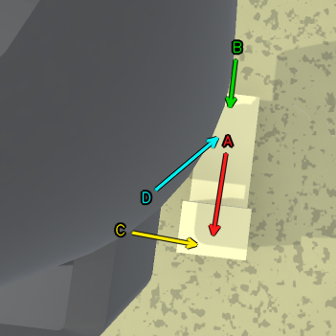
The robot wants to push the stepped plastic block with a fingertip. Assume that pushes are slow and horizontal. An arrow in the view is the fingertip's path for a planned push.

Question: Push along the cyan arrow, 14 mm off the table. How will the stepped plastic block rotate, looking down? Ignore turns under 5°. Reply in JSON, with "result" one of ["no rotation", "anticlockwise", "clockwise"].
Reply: {"result": "clockwise"}
